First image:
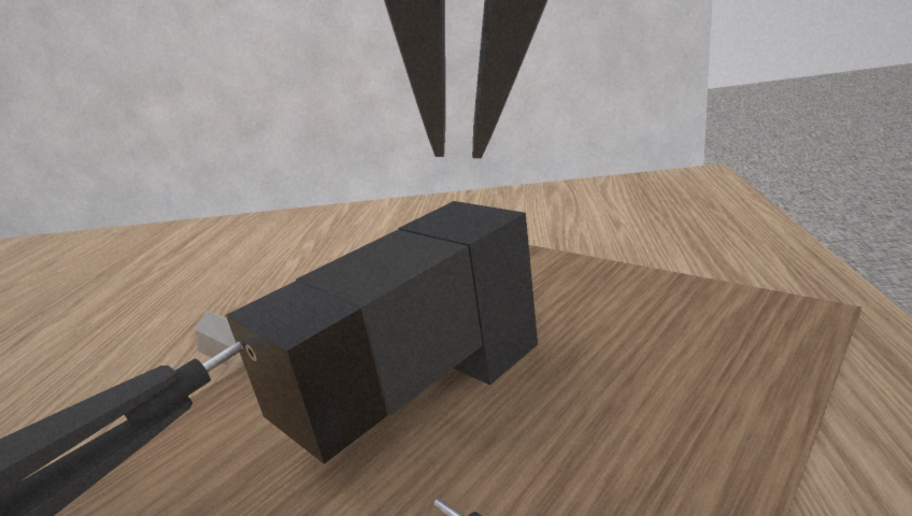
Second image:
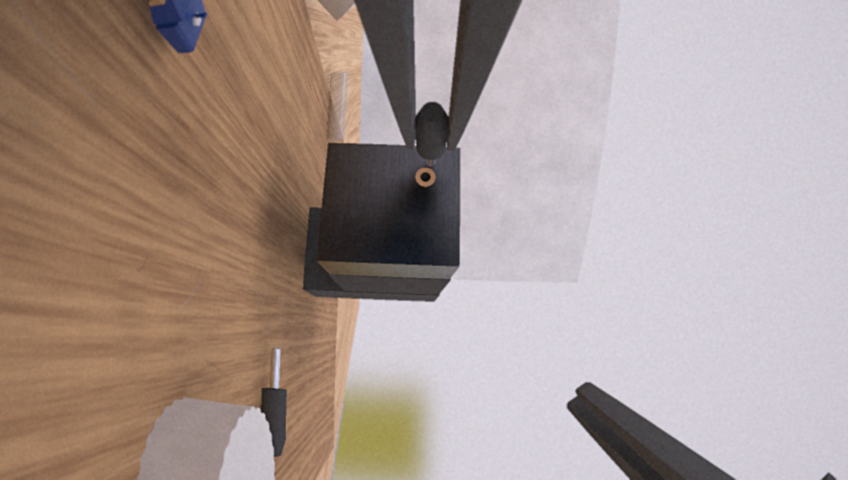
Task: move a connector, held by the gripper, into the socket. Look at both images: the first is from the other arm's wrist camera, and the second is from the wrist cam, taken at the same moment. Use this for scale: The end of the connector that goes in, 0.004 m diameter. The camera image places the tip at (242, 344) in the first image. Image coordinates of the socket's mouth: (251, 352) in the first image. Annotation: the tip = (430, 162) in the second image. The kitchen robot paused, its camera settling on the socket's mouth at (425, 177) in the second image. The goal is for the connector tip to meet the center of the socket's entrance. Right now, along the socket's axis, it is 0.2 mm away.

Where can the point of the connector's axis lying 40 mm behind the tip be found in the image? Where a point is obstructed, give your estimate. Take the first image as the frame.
(147, 404)
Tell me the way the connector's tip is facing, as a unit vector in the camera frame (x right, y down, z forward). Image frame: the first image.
[0.63, -0.46, 0.63]
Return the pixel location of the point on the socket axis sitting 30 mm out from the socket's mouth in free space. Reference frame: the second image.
(430, 145)
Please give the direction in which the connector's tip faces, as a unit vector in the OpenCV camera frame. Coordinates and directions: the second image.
[0.00, 0.16, 0.99]
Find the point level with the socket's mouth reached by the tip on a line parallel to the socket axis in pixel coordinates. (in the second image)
(430, 162)
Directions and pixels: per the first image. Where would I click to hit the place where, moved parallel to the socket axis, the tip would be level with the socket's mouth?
(242, 344)
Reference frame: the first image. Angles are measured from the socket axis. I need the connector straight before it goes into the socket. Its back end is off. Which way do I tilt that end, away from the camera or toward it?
Away from the camera.
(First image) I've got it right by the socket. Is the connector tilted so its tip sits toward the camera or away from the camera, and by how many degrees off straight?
Tip away from the camera, 2°
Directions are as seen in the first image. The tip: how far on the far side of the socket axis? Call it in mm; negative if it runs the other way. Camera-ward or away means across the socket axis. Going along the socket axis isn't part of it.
4.7
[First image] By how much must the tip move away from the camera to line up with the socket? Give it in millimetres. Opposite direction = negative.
-4.7
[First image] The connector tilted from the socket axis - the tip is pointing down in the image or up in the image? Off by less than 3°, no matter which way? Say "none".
up
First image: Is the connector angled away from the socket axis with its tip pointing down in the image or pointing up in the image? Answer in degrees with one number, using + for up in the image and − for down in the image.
4
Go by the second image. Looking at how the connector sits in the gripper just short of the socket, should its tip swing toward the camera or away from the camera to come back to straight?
Its tip should swing 4° toward the camera.
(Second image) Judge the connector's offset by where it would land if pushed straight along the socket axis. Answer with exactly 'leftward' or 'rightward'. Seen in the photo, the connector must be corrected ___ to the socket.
leftward
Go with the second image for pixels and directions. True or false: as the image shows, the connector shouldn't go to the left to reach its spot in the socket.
False
